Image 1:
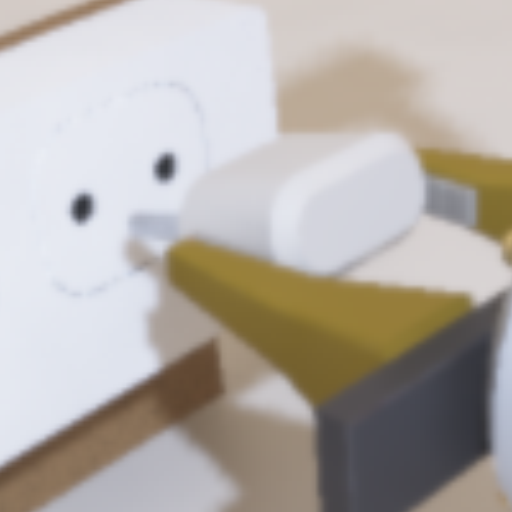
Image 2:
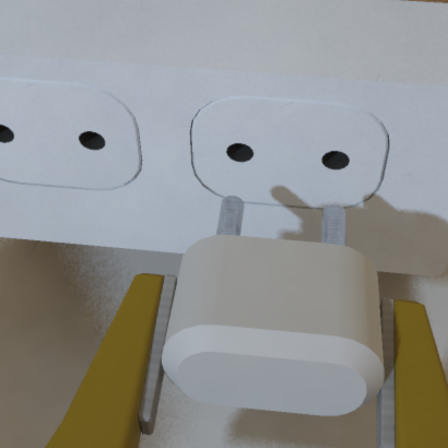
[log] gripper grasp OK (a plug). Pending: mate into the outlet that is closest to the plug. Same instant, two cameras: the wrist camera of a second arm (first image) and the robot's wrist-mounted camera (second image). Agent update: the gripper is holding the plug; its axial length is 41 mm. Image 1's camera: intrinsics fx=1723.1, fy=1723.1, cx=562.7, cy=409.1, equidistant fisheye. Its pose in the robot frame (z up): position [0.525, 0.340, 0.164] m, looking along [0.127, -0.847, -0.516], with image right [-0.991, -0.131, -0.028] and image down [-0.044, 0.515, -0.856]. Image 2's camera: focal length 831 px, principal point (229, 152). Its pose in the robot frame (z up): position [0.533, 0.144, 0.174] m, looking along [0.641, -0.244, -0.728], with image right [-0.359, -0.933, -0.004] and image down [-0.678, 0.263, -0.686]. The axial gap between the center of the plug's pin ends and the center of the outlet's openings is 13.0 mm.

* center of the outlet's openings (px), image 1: (125, 187)
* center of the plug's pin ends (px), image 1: (177, 203)
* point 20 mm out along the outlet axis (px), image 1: (207, 211)
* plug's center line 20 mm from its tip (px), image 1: (262, 206)
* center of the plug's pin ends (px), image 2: (283, 207)
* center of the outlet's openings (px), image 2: (287, 156)
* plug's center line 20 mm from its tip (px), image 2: (277, 282)
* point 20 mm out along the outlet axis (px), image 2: (280, 236)
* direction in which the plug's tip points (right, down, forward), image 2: [0.10, -0.58, 0.81]
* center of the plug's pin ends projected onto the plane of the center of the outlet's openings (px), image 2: (287, 156)
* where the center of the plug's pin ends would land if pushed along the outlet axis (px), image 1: (125, 188)
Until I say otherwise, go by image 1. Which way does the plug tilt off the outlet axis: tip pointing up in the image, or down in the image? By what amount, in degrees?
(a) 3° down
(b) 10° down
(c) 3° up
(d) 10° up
b
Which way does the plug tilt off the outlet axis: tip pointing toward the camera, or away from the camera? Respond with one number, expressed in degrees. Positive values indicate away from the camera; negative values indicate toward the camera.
5
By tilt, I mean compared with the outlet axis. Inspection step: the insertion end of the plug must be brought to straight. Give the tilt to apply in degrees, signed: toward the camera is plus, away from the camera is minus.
5°
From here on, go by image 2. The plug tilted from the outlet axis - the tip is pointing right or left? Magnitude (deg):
left, 1°
